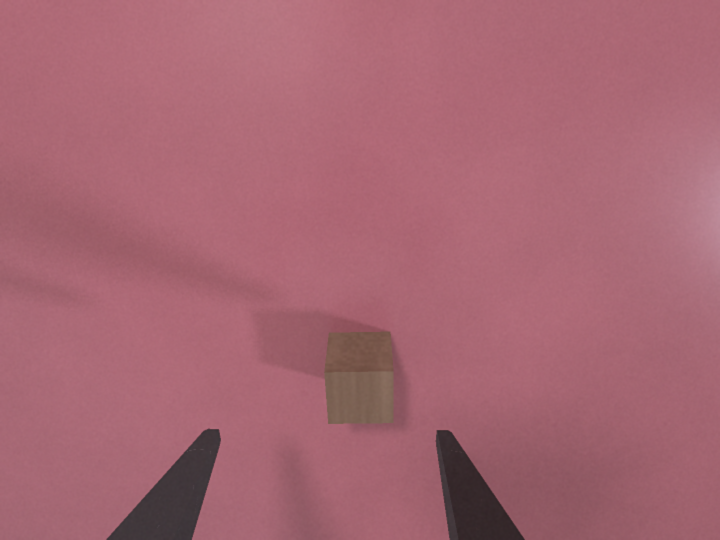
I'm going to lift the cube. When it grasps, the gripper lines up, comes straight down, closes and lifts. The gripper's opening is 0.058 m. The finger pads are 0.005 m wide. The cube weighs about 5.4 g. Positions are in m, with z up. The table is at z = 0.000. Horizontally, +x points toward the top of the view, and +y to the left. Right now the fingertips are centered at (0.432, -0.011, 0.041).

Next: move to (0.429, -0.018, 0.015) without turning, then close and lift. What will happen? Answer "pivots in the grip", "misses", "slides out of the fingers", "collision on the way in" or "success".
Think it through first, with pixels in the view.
Open fingertips: (262, 380) and (445, 380)
Their height above the table: 0.015 m
Way in: clear.
The fingers overlap it by 0.006 m from their tips.
Width at the pads: 0.020 m
Once gripped, the pads press on it head-on.
Weight: about 5.4 g
Center of mass: (360, 376), 0.002 m horizontally from the middle of where it's gripped
The pads can hold that.
Answer: success
